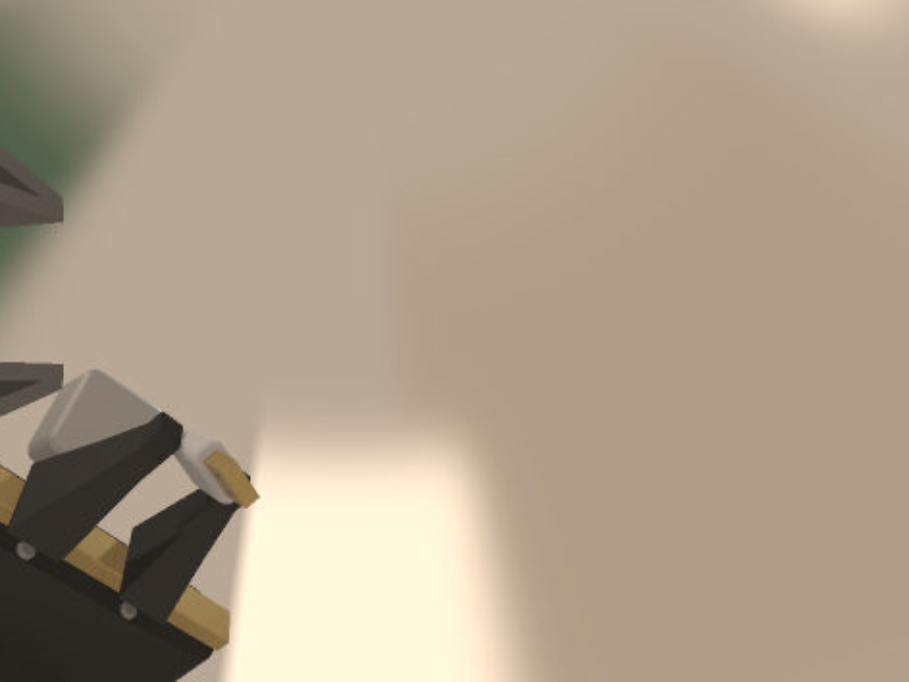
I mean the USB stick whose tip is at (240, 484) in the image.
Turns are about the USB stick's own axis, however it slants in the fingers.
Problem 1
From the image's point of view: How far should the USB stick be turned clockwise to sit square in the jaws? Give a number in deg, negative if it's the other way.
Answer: -17
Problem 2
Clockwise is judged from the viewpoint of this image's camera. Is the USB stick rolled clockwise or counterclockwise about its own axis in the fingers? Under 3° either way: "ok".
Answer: Clockwise
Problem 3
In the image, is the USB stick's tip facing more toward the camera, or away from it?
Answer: Toward
